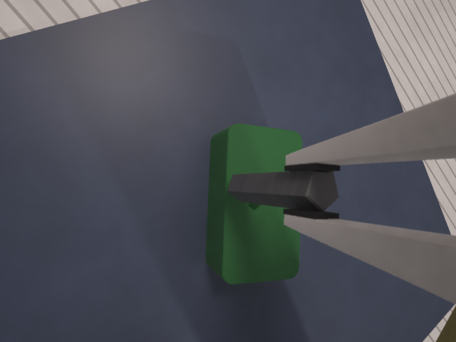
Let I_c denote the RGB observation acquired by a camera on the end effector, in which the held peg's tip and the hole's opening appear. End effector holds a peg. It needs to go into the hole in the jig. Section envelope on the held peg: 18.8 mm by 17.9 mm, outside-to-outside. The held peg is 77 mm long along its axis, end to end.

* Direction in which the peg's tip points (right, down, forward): [-0.42, 0.04, 0.90]
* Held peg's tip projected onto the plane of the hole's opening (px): x=233, y=186

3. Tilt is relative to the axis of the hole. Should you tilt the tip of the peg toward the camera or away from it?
away
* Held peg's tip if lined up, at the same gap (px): x=262, y=197
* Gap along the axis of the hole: 10.4 mm
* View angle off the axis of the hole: 27°
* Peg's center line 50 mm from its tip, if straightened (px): x=279, y=188
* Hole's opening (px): x=255, y=196
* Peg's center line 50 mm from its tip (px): x=284, y=188
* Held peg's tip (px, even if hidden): x=239, y=186

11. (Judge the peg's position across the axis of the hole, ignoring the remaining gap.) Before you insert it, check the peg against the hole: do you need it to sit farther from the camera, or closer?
Farther
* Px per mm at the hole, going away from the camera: 1.2
